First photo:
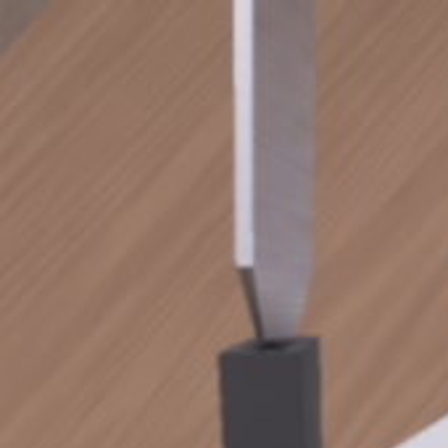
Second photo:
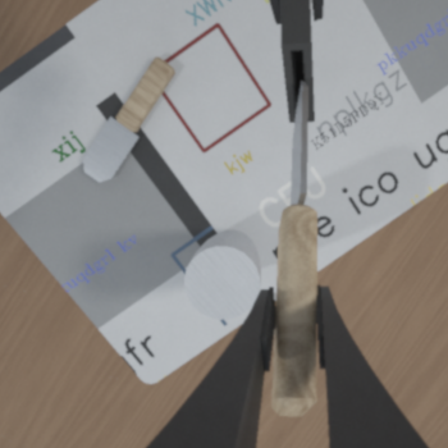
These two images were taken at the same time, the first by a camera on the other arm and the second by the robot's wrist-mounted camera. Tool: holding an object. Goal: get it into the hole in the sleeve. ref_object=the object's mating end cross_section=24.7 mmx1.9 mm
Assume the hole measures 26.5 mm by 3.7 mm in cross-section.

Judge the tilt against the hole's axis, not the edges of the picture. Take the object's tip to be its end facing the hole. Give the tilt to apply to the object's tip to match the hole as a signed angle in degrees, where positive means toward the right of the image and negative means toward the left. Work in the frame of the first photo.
+2°
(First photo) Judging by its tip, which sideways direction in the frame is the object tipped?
Left
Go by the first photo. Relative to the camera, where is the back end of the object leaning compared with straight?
Away from the camera
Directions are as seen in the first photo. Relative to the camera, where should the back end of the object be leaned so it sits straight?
Toward the camera
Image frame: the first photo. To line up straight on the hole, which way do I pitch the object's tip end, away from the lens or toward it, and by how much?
Away from the lens, 2°
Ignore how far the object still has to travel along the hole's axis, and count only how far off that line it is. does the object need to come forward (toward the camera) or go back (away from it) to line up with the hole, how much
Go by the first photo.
forward, 3.9 mm
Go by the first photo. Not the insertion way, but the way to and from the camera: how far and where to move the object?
3.9 mm closer to the camera
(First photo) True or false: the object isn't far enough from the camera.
False
